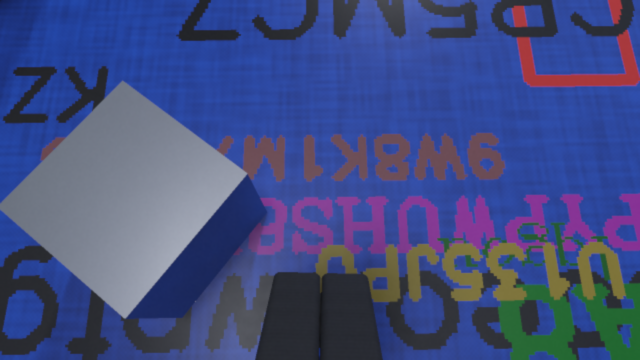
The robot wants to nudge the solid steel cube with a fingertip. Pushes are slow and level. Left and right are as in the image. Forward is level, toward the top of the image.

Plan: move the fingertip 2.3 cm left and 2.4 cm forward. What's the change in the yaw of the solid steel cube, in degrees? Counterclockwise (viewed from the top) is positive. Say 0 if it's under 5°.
32
